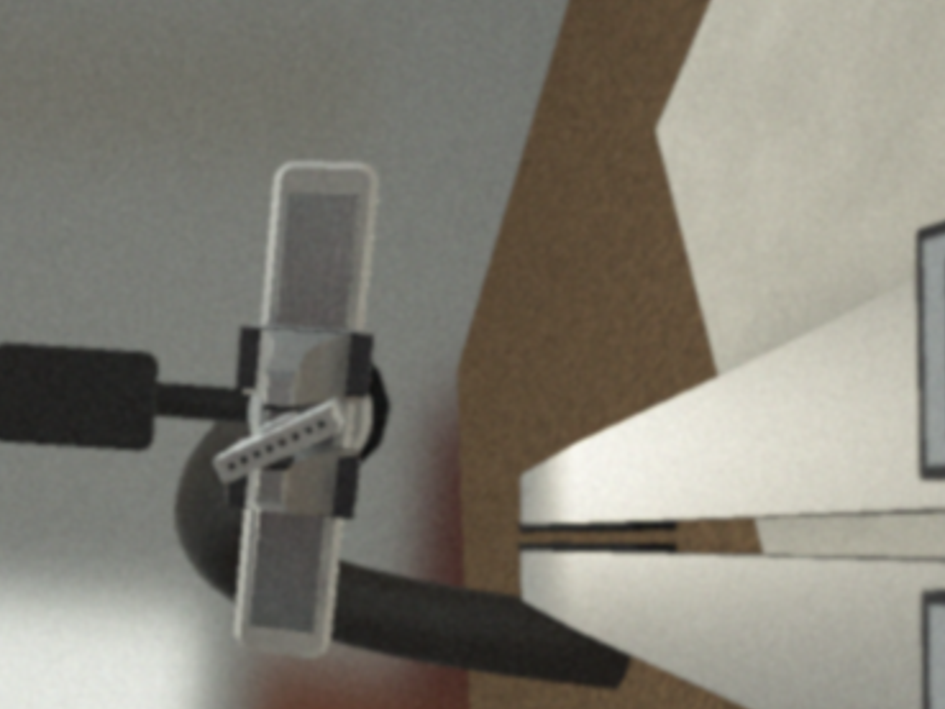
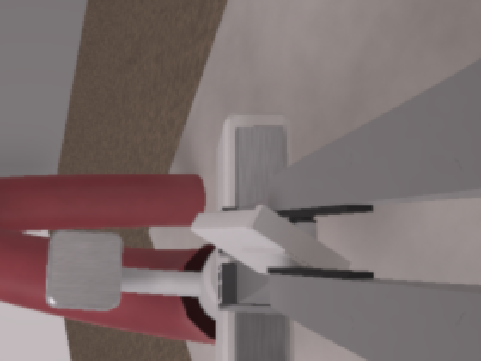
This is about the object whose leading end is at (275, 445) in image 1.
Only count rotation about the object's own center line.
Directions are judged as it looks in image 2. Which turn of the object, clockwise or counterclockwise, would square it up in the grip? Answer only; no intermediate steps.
Counterclockwise

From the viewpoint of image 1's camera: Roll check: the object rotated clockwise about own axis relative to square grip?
No
